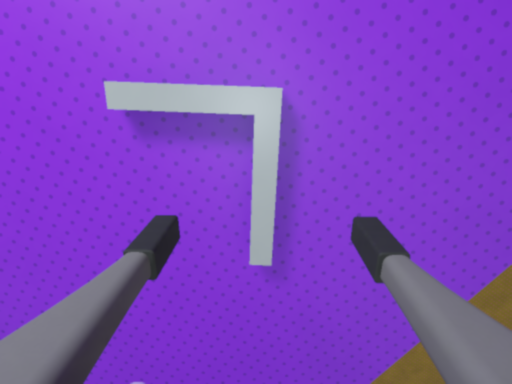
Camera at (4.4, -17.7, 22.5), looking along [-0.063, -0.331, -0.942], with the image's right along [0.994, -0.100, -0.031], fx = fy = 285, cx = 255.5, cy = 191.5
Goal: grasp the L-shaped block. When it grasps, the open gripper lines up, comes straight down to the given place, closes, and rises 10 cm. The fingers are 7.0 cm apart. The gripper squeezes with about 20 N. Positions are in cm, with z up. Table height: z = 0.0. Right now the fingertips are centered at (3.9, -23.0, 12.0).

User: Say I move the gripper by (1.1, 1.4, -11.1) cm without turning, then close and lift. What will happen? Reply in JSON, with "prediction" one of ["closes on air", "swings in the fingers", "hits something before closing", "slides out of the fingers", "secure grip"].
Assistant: {"prediction": "secure grip"}

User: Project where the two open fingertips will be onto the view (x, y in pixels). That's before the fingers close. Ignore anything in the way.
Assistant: (232, 143) and (324, 143)

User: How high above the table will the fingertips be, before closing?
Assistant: 0.9 cm

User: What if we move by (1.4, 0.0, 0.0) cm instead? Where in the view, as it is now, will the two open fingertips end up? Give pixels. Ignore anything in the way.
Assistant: (212, 224) and (386, 226)

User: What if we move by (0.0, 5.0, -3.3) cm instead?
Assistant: (179, 97) and (331, 96)

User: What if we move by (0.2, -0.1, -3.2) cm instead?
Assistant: (201, 200) and (337, 201)

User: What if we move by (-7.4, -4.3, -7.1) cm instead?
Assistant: (118, 243) and (215, 244)

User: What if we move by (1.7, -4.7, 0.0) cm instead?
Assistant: (235, 315) and (388, 318)

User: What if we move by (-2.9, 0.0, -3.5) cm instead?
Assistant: (146, 201) and (277, 202)

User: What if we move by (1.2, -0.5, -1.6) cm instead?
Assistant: (215, 218) and (366, 219)
